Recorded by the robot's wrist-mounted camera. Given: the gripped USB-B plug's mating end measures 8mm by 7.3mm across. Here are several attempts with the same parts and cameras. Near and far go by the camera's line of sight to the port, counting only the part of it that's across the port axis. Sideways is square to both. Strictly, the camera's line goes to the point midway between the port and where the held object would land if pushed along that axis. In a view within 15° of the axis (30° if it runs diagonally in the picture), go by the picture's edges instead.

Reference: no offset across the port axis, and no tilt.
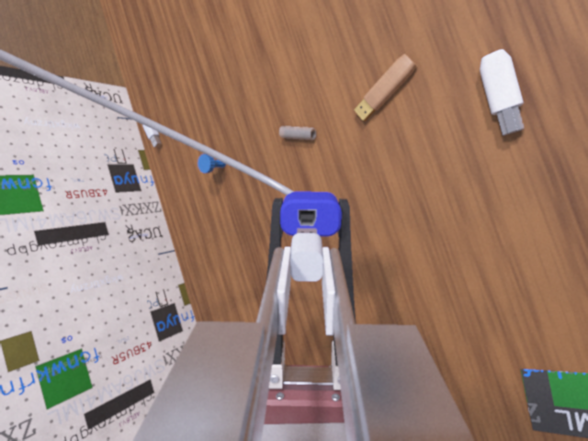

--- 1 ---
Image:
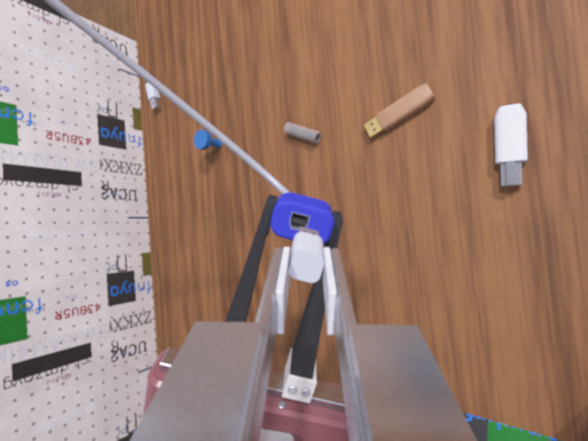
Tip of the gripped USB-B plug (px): [306, 236]
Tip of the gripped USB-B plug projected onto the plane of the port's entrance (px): [307, 220]

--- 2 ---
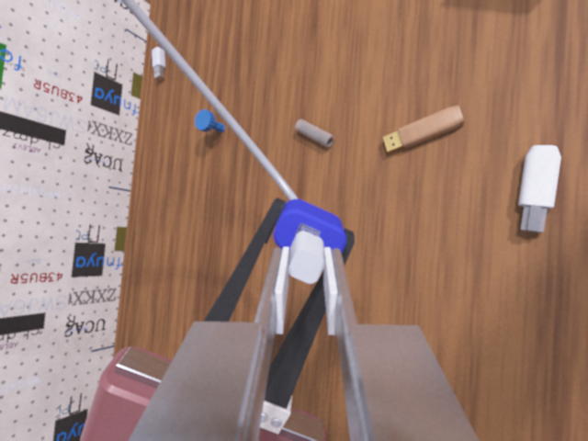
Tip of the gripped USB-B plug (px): [306, 236]
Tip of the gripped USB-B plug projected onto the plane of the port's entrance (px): [306, 236]

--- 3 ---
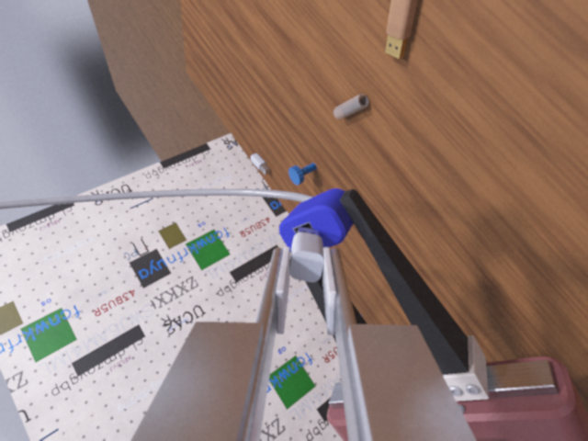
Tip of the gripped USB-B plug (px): [306, 236]
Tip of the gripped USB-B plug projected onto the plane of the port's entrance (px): [309, 232]

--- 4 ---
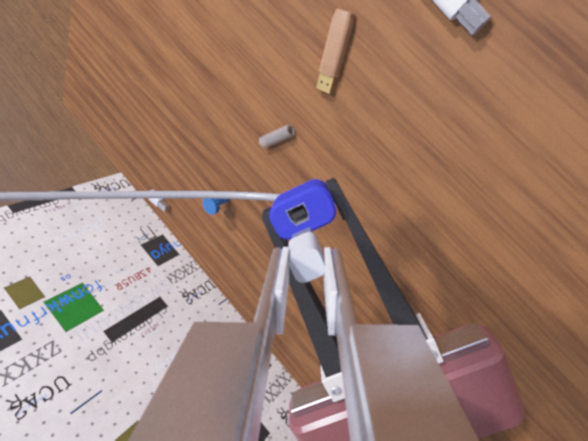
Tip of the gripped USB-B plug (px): [304, 238]
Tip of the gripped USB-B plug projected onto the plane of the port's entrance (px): [304, 226]

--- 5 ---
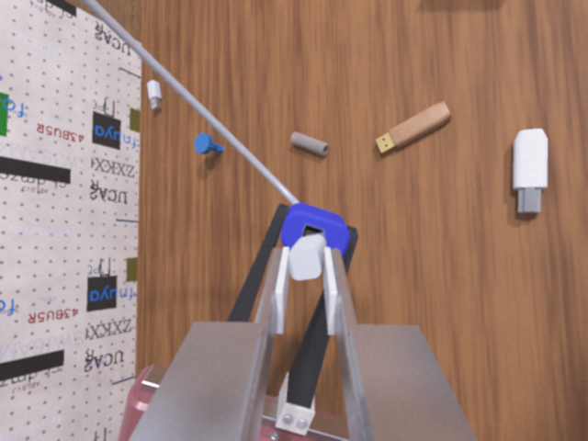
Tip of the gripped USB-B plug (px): [317, 242]
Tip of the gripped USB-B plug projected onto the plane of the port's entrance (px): [316, 236]

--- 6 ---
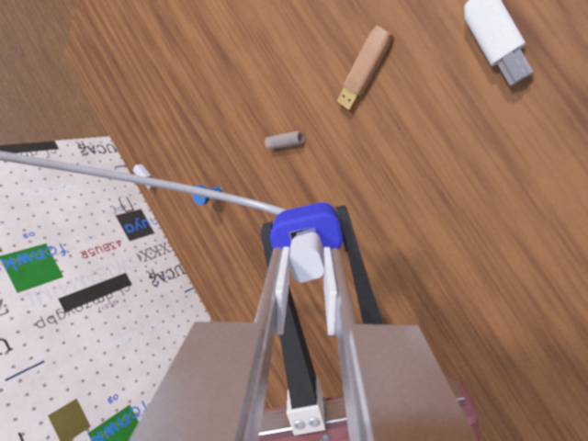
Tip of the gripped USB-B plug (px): [308, 238]
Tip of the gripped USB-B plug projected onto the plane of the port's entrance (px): [308, 237]

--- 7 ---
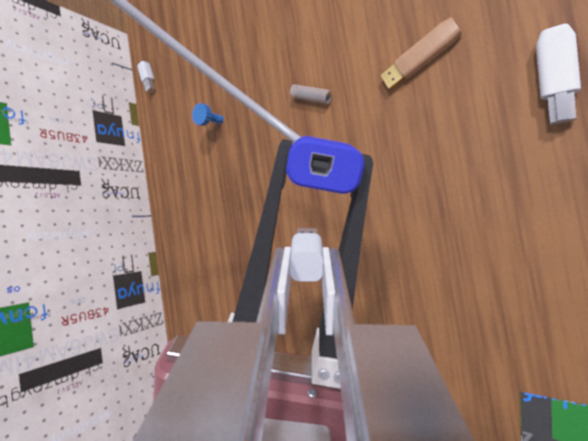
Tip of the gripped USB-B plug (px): [306, 236]
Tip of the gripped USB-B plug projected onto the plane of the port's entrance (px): [306, 236]
